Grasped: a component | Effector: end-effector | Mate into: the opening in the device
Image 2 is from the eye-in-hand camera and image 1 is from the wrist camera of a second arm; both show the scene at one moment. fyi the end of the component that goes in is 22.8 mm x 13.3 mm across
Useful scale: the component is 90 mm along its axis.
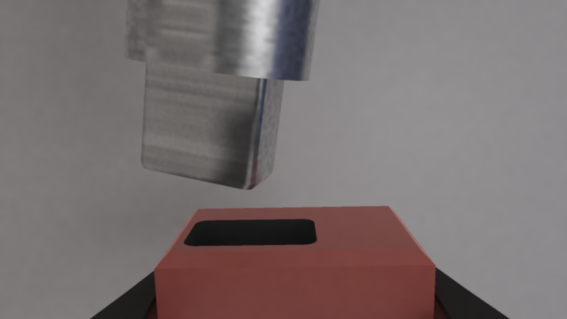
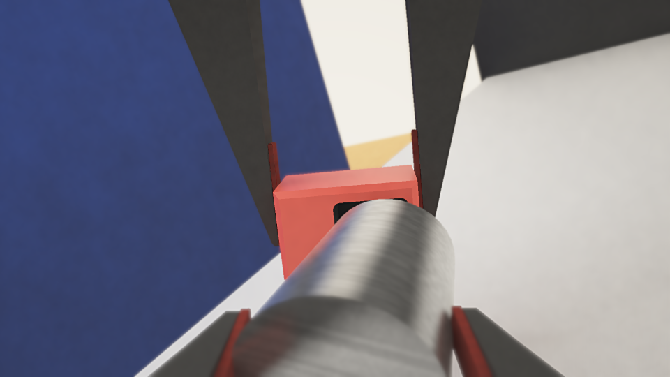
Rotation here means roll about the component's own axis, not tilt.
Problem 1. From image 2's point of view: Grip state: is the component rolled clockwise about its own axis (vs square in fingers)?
yes
